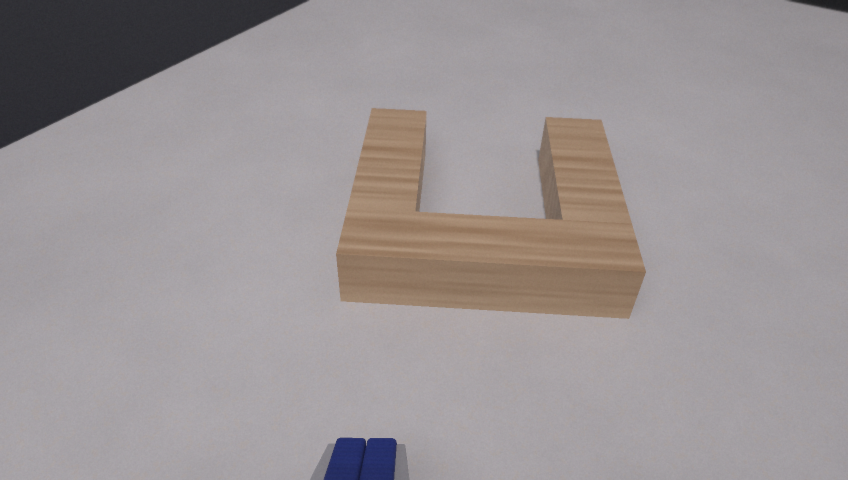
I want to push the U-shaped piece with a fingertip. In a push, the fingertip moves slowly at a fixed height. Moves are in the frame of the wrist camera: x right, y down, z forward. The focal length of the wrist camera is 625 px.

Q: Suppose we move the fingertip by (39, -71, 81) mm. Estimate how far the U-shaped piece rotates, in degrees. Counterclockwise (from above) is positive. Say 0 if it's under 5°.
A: 0
